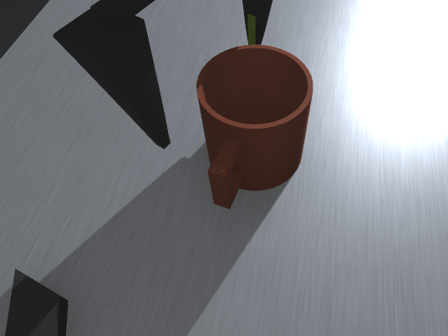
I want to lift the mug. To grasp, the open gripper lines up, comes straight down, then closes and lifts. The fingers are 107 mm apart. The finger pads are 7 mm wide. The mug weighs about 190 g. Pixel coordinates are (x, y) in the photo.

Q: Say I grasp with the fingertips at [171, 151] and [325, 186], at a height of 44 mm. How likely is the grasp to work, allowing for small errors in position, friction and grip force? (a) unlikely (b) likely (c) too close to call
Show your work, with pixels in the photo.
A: Way in: clear.
The fingers overlap it by 22 mm from their tips.
Width at the pads: 11 mm
Once gripped, the pads press on it head-on.
Weight: about 190 g
Center of mass: [252, 130], 40 mm horizontally from the middle of where it's gripped
The pads can hold that.
Answer: b
